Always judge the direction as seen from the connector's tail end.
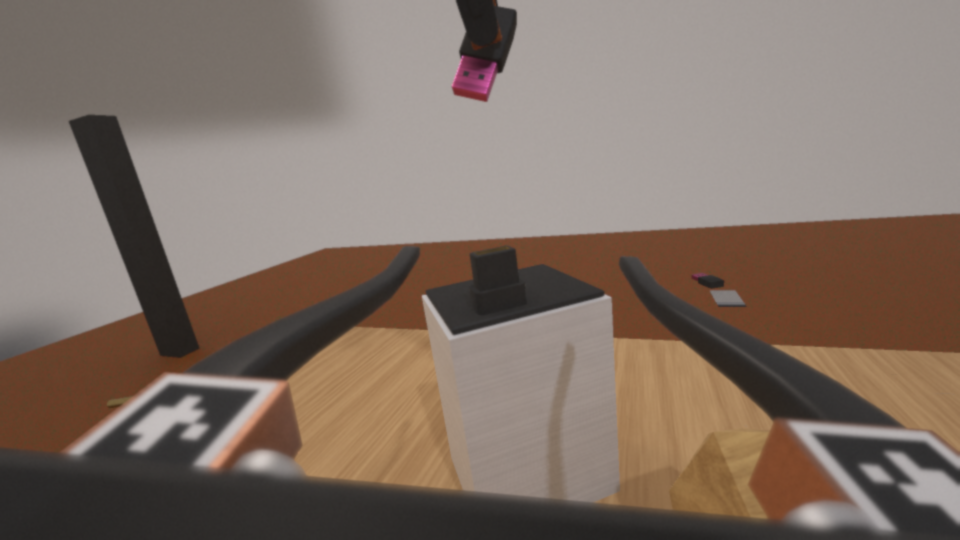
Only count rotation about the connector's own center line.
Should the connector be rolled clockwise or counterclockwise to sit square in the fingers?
counterclockwise
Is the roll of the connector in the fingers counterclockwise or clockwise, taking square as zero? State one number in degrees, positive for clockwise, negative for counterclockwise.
12
